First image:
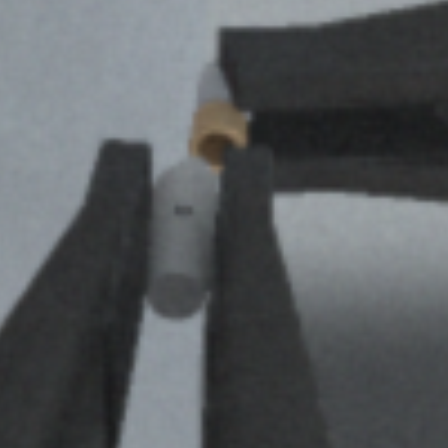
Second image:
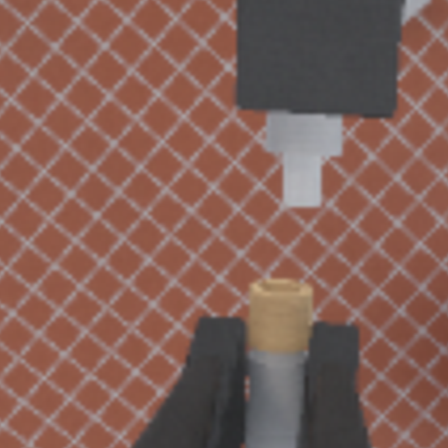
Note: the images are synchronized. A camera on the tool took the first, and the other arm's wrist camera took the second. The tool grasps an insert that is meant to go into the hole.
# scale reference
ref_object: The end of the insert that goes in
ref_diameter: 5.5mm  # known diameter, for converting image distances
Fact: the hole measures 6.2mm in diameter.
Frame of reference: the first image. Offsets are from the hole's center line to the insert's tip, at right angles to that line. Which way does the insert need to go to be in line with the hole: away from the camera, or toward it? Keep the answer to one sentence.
It needs to go away from the camera.
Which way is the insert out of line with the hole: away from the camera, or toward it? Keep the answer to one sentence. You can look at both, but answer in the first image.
It is out of line toward the camera.
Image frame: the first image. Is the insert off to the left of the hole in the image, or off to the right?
It's off to the left.
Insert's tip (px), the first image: (193, 171)
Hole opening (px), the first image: (216, 150)
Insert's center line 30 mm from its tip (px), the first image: (177, 285)
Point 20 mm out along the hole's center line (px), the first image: (209, 214)
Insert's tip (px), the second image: (301, 204)
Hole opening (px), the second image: (281, 286)
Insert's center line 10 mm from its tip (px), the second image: (304, 134)
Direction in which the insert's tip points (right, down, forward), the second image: [-0.06, 0.95, 0.29]
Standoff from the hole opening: 11.4 mm
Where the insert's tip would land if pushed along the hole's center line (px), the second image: (298, 282)
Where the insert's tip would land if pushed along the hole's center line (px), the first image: (198, 137)
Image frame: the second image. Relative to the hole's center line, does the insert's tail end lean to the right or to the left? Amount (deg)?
0°
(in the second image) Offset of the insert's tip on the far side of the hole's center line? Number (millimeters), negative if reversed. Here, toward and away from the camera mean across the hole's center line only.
2.8
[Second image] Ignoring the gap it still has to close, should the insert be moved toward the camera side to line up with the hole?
Yes
